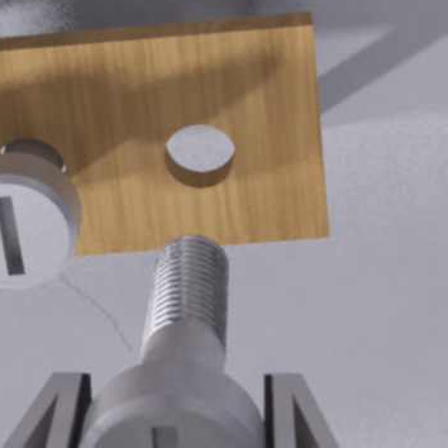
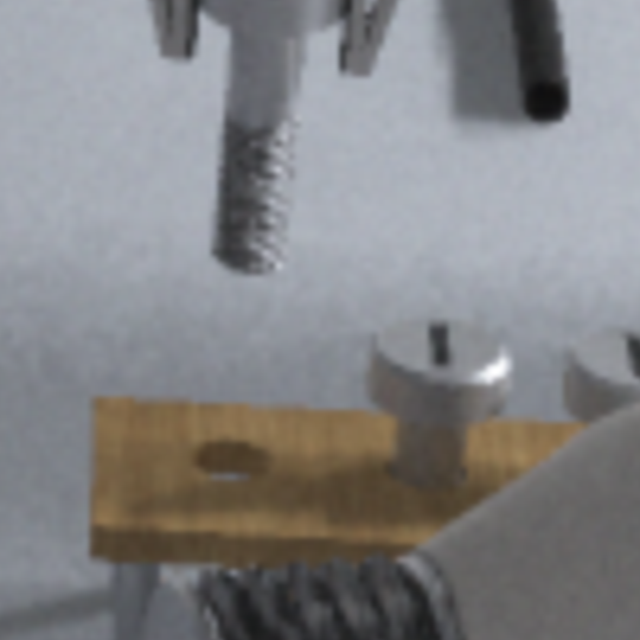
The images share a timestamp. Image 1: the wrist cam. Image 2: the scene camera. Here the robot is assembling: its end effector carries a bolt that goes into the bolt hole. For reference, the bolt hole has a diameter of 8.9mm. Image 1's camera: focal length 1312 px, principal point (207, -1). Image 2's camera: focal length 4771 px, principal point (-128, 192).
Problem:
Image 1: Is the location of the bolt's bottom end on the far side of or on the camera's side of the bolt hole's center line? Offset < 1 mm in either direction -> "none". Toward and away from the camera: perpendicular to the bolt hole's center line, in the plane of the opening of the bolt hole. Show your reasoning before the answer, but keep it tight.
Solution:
Image 1: tip at (192, 266), bolt hole at (200, 156)
Image 2: tip at (248, 256), bolt hole at (232, 459)
Let g be the gap along the axis, d the offset away from image 1's camera, and s the offset to the right in image 1
s ≈ 0.0 mm
In image 1 it looks 11.5 mm out along the axis: 0.48 g + 0.88 d = 11.5
In image 2 it looks 21.7 mm out along the axis: 0.88 g + 0.47 d + 0.05 s = 21.7
Solving: g = 24.9 mm, d = -0.5 mm
=> none
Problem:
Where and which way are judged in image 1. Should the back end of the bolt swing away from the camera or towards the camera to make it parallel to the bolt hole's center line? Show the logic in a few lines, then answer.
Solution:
If it were straight, the bolt would be seen about 34° from end-on
It's seen about 27° from end-on
Its back end leans 34 - 27 = 7° towards the camera, so its tip points away from the camera
=> away
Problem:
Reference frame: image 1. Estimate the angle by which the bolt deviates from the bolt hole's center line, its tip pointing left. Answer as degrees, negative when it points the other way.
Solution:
-1
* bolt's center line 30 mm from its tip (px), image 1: (175, 432)
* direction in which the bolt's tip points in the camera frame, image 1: [0.04, -0.26, 0.96]
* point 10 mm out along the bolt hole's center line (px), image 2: (238, 378)
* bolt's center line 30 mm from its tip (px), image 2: (269, 11)
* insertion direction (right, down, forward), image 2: [-0.04, 0.90, 0.43]
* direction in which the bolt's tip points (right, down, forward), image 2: [-0.03, 0.85, 0.53]
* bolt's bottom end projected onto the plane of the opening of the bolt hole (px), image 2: (231, 461)
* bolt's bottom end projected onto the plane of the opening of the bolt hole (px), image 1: (199, 152)
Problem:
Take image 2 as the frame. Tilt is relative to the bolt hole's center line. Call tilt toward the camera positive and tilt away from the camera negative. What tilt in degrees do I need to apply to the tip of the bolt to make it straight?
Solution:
+7°
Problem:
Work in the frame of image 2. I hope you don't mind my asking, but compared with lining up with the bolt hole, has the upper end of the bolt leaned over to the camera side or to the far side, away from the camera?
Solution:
Camera side
